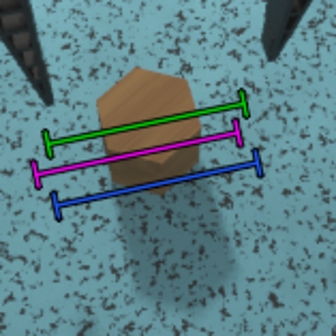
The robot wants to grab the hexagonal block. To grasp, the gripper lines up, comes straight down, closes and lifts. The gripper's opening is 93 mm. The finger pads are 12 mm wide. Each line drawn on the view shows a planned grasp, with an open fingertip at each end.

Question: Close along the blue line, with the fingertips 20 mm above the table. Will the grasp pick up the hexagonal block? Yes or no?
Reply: No
